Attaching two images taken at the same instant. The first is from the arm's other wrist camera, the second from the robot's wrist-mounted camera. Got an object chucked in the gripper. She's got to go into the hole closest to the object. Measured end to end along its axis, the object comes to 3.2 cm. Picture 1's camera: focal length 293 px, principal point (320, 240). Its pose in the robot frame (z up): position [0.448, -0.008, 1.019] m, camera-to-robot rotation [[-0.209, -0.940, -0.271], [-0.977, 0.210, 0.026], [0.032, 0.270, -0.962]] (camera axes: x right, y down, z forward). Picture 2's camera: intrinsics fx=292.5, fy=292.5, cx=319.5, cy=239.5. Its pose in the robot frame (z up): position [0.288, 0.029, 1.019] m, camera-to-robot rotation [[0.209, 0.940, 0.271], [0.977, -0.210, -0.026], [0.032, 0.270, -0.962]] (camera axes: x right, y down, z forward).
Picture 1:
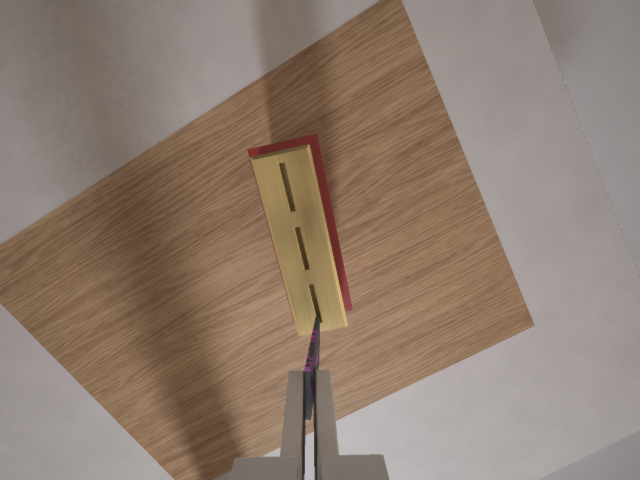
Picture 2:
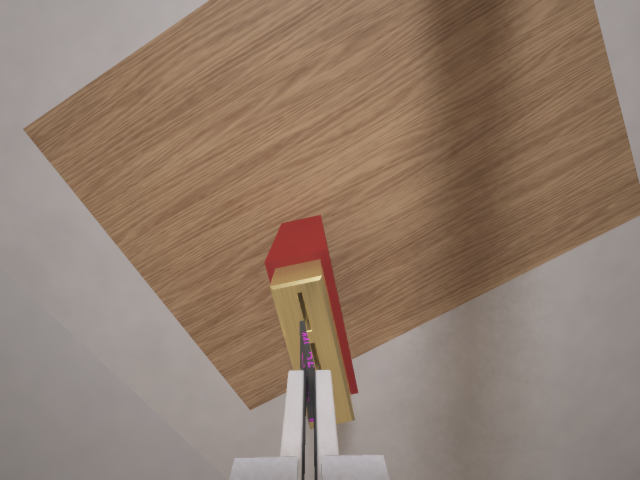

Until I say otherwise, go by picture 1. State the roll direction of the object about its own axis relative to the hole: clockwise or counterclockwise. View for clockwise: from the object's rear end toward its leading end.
Clockwise
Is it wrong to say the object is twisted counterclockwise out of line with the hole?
Yes
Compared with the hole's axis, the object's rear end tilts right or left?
Left
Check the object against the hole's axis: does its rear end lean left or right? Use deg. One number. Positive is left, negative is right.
8
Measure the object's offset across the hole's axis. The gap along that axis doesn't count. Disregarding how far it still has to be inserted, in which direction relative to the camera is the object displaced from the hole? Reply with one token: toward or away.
away
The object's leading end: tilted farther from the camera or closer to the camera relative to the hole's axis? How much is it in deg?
1° closer
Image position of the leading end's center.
(317, 339)
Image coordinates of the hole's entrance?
(315, 304)
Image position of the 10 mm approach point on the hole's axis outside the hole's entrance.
(315, 313)
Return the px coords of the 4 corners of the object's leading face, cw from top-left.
(315, 316), (320, 317), (319, 361), (315, 360)
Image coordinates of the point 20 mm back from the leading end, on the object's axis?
(312, 370)
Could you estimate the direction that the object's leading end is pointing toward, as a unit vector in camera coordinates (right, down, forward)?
[0.10, -0.29, 0.95]
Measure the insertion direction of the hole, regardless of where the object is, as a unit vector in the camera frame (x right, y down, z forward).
[-0.03, -0.27, 0.96]
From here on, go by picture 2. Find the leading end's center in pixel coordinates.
(302, 343)
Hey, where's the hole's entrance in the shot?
(304, 312)
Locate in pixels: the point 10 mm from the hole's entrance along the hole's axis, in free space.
(303, 321)
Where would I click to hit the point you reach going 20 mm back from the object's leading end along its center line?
(307, 372)
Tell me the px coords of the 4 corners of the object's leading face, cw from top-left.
(299, 320), (304, 320), (304, 365), (300, 366)
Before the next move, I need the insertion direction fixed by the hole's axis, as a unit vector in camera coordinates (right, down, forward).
[-0.03, -0.27, 0.96]
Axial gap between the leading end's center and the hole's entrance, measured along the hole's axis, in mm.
31.3 mm
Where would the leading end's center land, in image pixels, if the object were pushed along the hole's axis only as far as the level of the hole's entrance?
(303, 310)
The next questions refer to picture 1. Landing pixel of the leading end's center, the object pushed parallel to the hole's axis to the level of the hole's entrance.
(316, 306)
